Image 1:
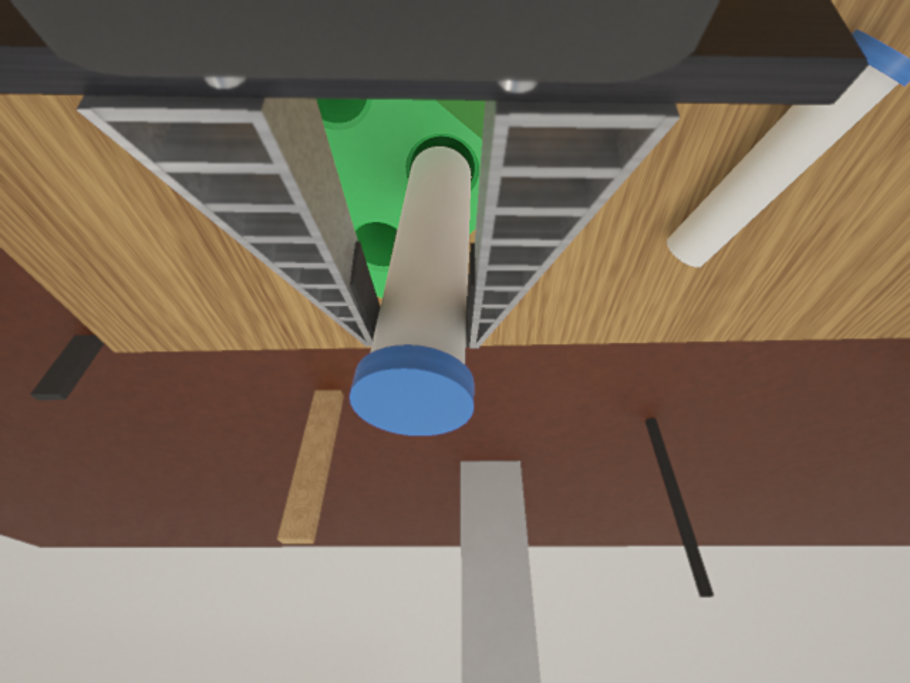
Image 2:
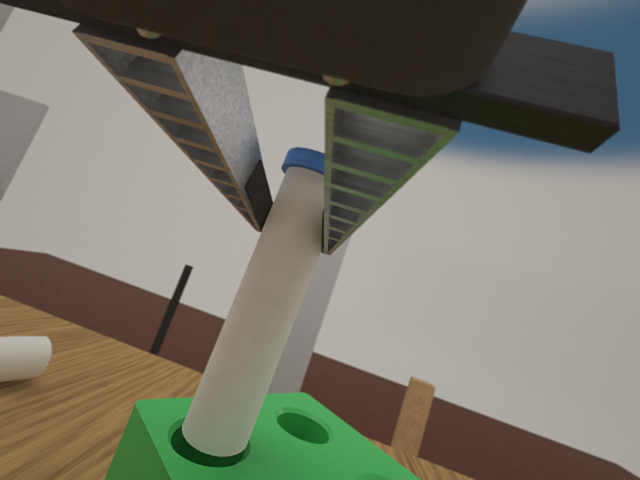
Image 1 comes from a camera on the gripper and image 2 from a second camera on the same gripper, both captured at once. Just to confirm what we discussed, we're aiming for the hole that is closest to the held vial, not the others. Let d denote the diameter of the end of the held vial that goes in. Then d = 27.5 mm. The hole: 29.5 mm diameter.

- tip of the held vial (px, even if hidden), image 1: (440,175)
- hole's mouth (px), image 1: (442,170)
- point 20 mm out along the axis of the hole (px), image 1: (441,195)
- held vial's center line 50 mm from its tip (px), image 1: (432,241)
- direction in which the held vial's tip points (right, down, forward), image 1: [0.04, -0.76, 0.65]
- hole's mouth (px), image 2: (210,438)
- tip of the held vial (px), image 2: (215,434)
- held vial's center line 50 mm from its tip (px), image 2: (261,318)
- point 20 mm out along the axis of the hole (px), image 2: (229,388)
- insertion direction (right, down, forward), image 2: [-0.33, 0.94, -0.14]
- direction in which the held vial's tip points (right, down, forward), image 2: [-0.36, 0.93, -0.11]
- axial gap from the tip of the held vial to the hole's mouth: 1 mm
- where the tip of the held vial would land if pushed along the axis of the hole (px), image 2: (214,436)
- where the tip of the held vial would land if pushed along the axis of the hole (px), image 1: (441,174)
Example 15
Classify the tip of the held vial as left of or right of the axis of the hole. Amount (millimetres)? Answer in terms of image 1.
left, 1 mm
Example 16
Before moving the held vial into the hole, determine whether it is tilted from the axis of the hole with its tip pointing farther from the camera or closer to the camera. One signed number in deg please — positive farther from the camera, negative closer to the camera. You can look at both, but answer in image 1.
1
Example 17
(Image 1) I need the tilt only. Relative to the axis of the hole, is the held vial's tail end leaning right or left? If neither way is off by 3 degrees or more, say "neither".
neither
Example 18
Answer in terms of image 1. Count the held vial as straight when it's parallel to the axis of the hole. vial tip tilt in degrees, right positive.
2
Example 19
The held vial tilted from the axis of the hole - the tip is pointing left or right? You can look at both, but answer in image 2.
left
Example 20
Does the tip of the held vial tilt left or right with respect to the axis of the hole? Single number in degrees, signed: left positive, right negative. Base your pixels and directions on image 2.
2
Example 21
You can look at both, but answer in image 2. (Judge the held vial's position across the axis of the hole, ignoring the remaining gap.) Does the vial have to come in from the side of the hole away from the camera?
Yes
